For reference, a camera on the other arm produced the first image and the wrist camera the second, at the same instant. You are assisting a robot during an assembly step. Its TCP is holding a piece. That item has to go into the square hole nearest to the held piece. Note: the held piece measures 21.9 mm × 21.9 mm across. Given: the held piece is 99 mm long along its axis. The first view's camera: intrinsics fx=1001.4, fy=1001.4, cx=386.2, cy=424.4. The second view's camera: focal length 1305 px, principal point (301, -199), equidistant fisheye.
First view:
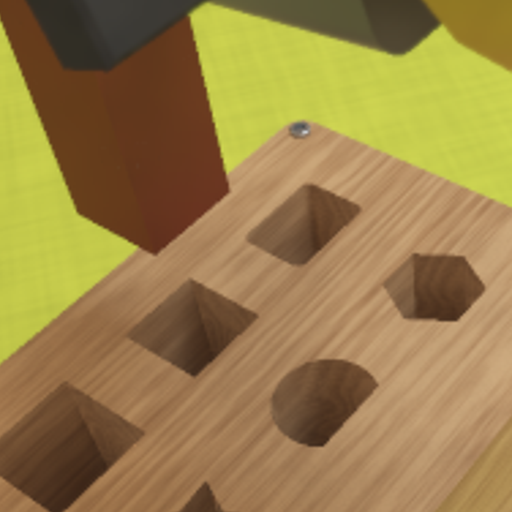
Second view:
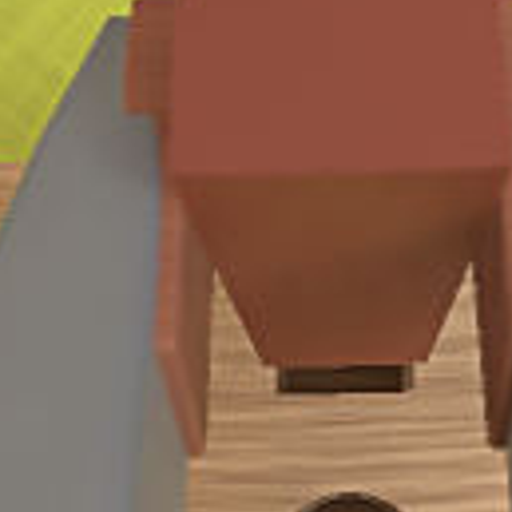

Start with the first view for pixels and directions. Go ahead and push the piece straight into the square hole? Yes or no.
Yes. It's lined up and straight, so push it straight in.

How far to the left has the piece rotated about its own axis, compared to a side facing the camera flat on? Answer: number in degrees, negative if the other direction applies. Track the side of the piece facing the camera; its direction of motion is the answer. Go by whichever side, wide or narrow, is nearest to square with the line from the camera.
-34.5

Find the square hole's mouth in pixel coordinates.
(192, 325)

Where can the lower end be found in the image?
(154, 203)

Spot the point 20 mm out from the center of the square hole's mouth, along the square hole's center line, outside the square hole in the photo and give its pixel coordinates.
(172, 263)

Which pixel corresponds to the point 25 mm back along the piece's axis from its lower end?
(120, 96)

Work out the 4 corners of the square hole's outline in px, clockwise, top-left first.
(124, 335), (189, 277), (259, 315), (194, 377)

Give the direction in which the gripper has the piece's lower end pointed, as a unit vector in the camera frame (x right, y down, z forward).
[0.05, 0.59, 0.80]

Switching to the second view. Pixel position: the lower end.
(343, 288)

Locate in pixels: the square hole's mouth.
(344, 327)

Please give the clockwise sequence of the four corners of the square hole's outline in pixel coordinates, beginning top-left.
(276, 264), (409, 260), (414, 391), (276, 394)

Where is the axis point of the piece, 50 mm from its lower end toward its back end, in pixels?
(341, 199)

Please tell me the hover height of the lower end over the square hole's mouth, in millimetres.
36.9 mm

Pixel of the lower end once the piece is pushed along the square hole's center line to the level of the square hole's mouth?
(344, 328)

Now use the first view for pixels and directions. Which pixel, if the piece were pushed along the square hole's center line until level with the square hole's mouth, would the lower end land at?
(192, 326)
